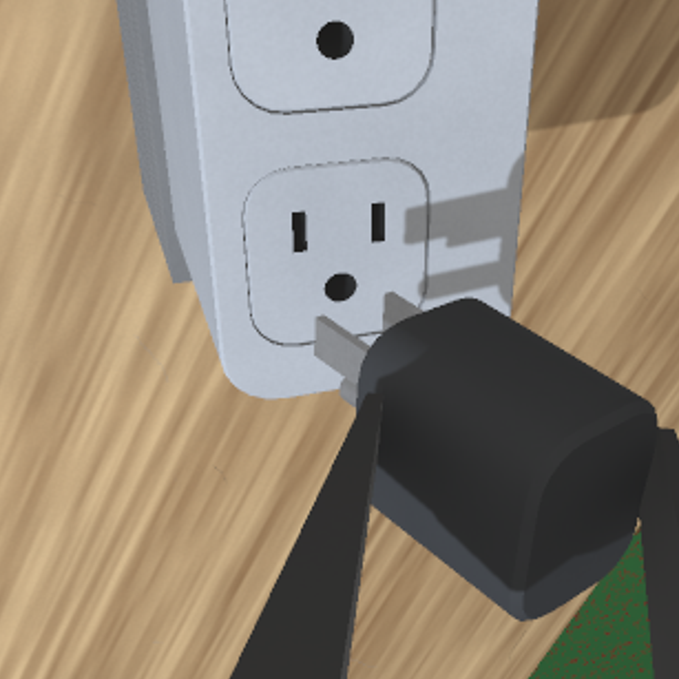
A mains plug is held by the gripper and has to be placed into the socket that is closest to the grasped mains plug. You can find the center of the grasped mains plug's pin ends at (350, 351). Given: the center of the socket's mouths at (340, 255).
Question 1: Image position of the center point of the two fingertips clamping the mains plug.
(515, 440)

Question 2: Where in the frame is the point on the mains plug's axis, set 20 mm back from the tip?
(441, 413)

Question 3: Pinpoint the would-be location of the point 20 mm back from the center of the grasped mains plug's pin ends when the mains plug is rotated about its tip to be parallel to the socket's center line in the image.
(390, 432)

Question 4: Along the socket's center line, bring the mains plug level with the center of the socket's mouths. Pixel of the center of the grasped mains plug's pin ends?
(317, 283)

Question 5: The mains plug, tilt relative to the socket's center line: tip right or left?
left

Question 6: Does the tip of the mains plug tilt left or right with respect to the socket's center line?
left

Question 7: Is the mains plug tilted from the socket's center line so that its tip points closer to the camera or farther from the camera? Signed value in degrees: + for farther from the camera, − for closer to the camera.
-8.4

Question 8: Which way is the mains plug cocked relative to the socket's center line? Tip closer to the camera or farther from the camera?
closer

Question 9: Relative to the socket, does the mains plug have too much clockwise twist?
Yes.

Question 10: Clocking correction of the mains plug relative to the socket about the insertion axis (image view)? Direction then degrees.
CCW 4.0 deg

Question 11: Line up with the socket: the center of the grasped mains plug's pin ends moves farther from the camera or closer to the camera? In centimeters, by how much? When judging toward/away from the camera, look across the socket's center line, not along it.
0.27 cm closer

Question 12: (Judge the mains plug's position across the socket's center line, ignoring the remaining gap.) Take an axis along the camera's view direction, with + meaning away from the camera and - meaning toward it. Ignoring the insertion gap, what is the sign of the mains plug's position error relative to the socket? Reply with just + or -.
+

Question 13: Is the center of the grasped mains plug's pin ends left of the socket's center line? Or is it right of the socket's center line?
left

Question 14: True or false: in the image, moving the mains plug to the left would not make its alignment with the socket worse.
False
